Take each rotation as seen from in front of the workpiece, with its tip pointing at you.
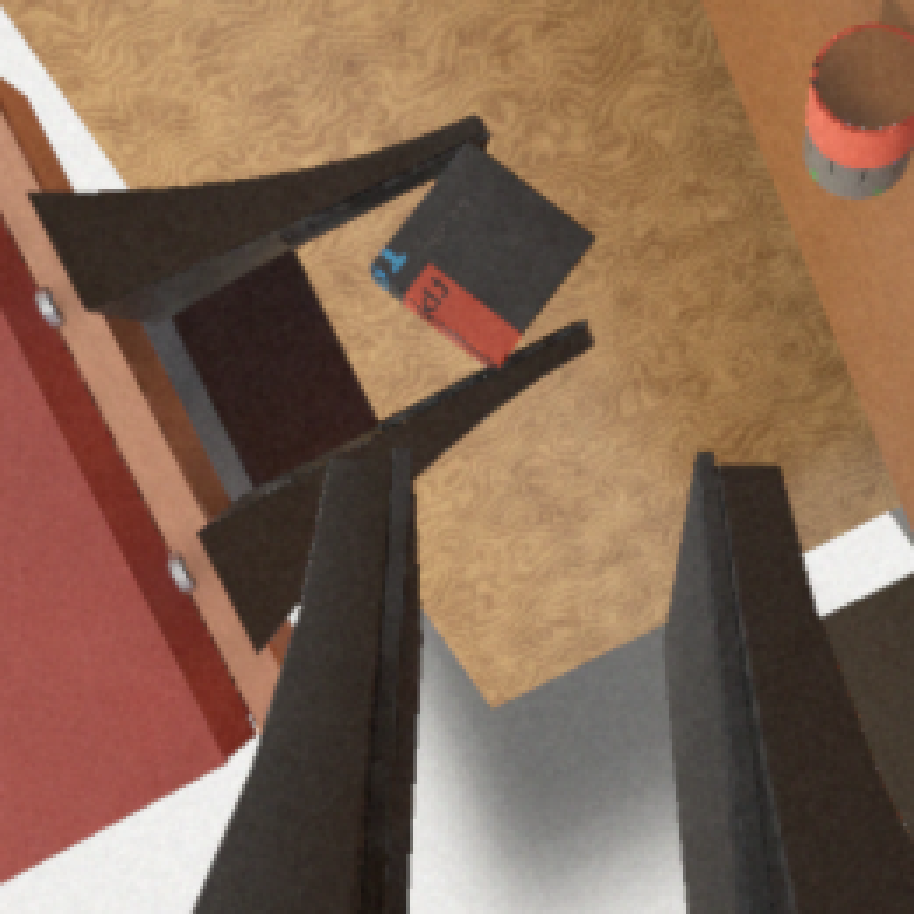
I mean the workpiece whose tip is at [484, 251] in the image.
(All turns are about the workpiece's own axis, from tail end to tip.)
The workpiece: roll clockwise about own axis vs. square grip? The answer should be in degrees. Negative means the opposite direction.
-25
